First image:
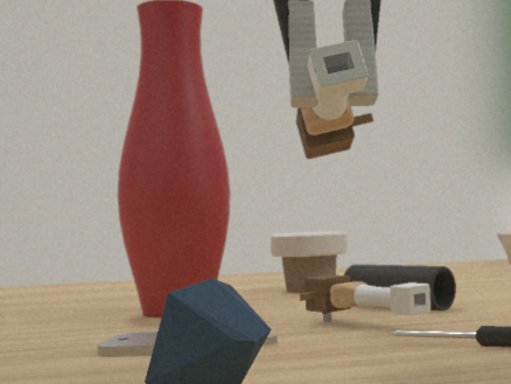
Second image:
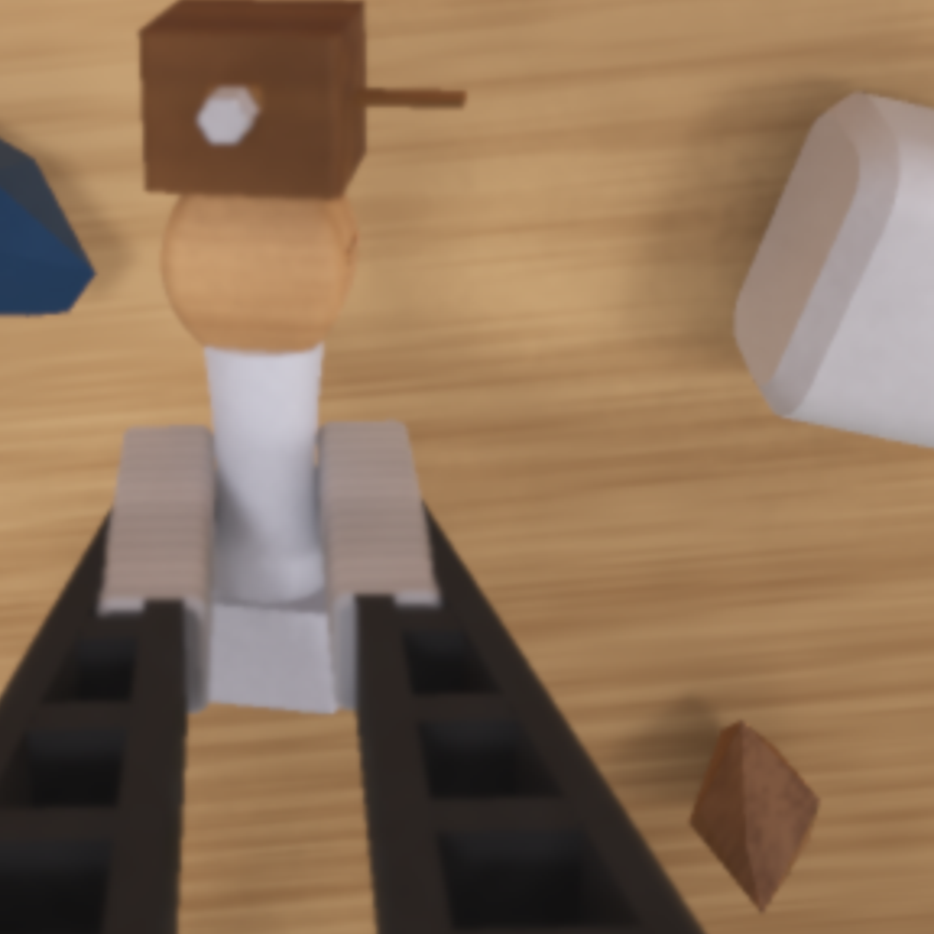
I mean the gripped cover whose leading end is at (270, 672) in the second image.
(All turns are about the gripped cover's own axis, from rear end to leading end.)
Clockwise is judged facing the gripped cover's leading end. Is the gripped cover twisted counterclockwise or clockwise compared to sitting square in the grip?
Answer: counterclockwise
